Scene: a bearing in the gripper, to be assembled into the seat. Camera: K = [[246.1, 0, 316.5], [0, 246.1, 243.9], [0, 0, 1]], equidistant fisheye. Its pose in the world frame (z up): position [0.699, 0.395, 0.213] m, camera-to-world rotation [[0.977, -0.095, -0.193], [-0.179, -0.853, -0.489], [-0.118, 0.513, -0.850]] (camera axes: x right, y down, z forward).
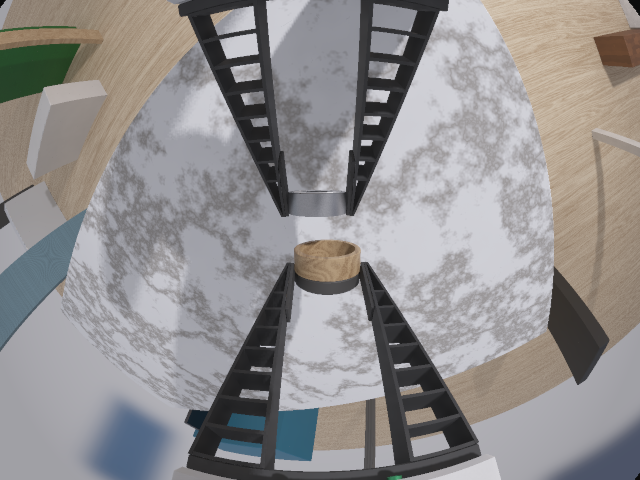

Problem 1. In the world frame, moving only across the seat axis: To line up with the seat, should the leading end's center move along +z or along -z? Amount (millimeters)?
Unclear from this view: probably between 5 mm -z and 5 mm +z. A closer look or another angle would help.
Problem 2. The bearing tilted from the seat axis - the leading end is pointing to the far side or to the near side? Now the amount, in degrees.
0.0°
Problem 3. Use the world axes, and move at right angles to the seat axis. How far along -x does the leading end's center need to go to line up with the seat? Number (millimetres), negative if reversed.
-6
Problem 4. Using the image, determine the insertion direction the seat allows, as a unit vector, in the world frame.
[-0.13, -0.96, 0.26]
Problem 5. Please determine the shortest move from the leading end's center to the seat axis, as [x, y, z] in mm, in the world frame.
[5.9, -1.4, -2.1]
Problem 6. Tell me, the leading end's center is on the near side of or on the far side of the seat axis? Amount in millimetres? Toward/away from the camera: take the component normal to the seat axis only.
Can't tell exactly from this view: somewhere between 7 mm to the near side and 3 mm to the far side. A closer look or another angle would help.
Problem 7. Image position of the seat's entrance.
(327, 247)
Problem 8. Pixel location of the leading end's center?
(317, 212)
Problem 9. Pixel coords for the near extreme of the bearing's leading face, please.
(316, 217)
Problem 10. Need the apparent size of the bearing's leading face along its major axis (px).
57 px
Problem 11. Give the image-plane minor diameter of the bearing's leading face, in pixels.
9 px
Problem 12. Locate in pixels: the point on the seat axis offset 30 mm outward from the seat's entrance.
(327, 202)
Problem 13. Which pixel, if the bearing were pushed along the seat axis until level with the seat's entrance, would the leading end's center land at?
(317, 248)
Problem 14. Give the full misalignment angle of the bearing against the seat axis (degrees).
0.4°
